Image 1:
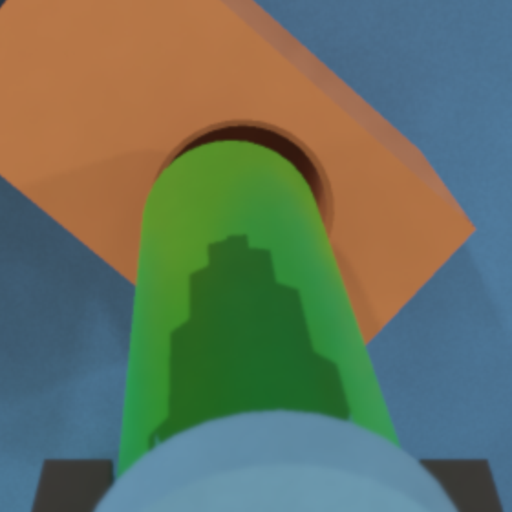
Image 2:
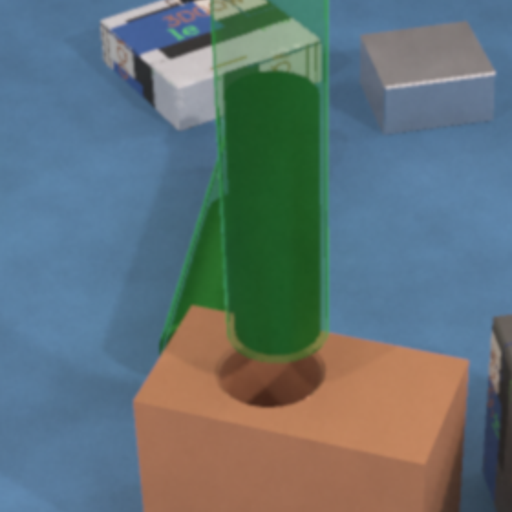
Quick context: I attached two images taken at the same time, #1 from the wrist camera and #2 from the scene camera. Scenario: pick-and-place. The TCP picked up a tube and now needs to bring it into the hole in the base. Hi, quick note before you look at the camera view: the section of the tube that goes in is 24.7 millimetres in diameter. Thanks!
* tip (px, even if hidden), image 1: (230,227)
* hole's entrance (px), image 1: (241,212)
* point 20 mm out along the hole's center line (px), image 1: (246,247)
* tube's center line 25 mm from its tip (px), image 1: (235,276)
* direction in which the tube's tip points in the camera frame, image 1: [-0.01, -0.35, 0.94]
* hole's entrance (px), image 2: (270,371)
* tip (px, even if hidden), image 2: (277,333)
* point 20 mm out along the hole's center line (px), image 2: (268,307)
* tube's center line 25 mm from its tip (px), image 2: (275,250)
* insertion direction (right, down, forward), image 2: [0.07, 0.76, 0.65]
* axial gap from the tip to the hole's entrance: 12 mm
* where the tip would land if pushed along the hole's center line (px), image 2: (278,370)
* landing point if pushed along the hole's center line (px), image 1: (227,207)
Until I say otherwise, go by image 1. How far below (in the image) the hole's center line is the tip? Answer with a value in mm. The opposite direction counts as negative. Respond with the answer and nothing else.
-1
